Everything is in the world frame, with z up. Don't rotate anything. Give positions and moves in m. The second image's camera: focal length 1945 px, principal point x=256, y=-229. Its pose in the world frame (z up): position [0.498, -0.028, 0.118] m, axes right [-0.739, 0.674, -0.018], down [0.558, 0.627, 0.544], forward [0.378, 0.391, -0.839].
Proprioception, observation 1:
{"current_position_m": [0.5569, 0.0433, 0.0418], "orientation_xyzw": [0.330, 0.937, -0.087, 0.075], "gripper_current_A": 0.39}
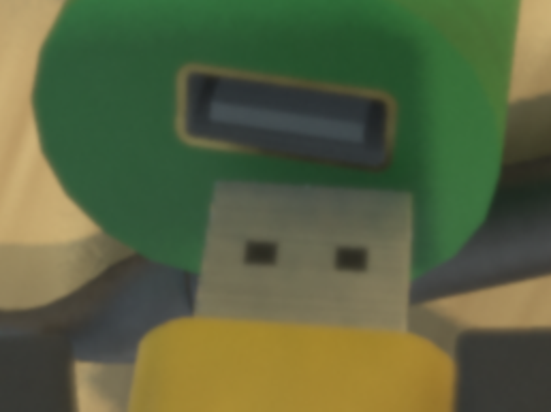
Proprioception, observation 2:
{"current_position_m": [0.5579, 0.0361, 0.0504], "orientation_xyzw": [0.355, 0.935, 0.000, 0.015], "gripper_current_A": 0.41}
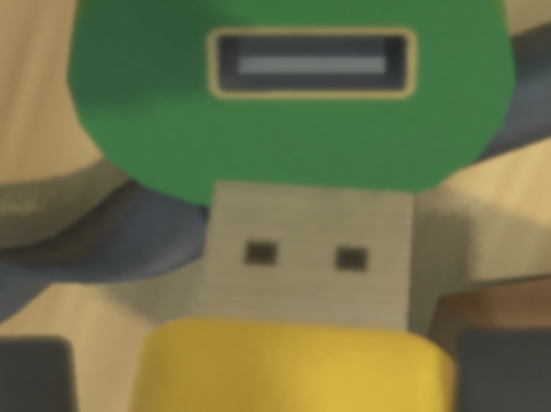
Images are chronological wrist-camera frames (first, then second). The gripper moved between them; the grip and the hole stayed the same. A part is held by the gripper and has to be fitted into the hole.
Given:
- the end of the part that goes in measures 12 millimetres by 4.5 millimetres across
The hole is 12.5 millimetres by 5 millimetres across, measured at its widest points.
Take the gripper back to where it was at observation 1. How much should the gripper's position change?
[-0.0010, 0.0072, -0.0086]
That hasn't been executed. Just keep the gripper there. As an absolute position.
[0.5579, 0.0361, 0.0504]
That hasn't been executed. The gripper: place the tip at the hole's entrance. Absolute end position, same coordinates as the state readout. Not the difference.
[0.5565, 0.0345, 0.0394]
